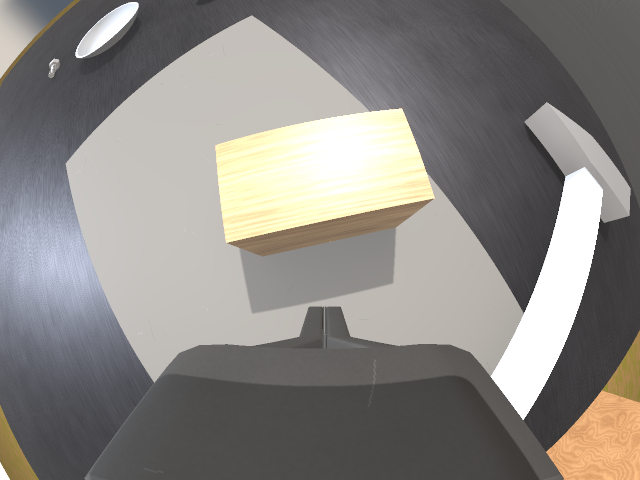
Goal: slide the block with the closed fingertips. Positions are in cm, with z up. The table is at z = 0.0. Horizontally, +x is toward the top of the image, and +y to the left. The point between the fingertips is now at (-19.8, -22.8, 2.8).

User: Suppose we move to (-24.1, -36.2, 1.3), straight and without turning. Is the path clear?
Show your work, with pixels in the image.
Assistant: Path of the gripper's tip: (324, 320) to (534, 363)
Height above the table: 2.8 cm to 1.3 cm
After 10.9 cm, a finger hits the hammer at (519, 375).
Answer: No.

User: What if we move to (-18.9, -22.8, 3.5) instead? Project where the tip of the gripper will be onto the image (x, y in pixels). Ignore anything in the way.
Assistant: (324, 299)

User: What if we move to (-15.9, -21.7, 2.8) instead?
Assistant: (297, 230)
